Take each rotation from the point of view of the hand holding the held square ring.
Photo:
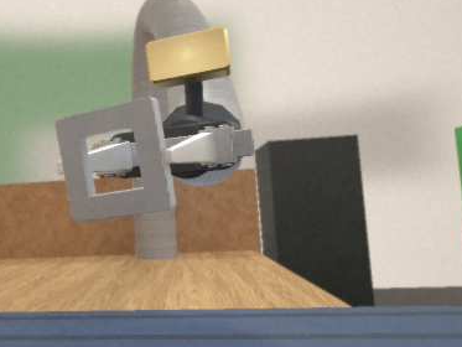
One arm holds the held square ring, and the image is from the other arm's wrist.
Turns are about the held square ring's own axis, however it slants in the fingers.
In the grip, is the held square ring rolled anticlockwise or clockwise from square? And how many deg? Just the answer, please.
4° clockwise
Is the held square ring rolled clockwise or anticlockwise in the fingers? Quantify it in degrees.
4° clockwise
